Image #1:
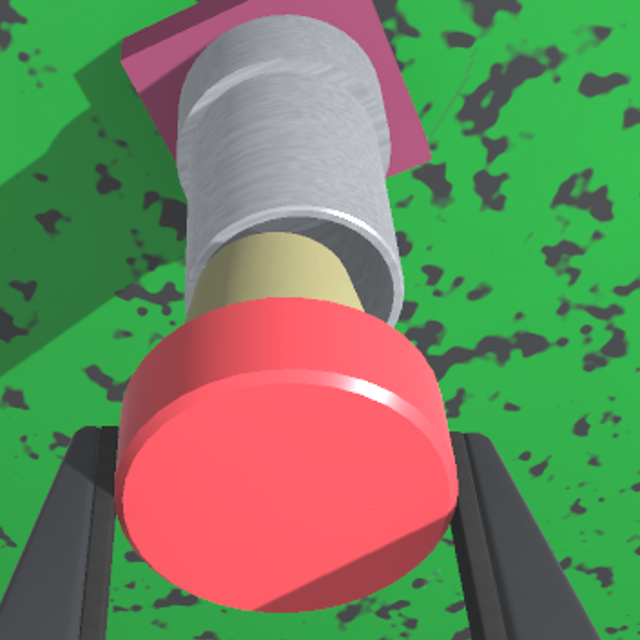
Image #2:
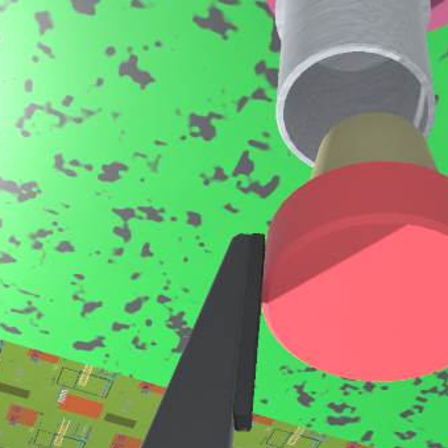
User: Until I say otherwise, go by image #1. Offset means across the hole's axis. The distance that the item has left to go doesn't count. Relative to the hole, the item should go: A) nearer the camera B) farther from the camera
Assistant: B
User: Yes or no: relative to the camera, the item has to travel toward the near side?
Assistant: No
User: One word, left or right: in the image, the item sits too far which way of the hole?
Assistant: left
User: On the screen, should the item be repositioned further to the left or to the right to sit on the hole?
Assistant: It should be repositioned further to the right.
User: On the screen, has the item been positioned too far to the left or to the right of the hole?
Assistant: It has been positioned too far to the left.
